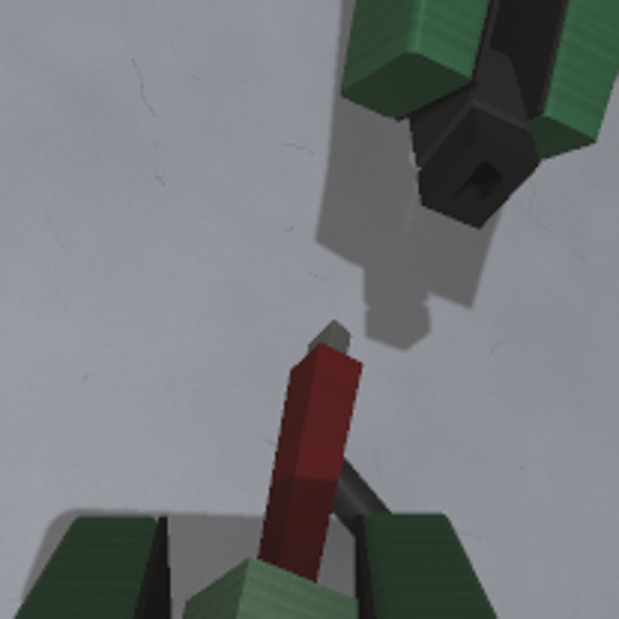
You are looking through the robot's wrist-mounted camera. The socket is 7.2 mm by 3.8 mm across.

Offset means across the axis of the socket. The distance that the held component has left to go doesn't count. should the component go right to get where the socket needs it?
yes

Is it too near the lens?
No

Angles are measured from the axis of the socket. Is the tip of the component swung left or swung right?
It's swung right.

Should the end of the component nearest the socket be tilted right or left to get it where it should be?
left

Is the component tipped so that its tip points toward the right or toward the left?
Its tip points toward the right.
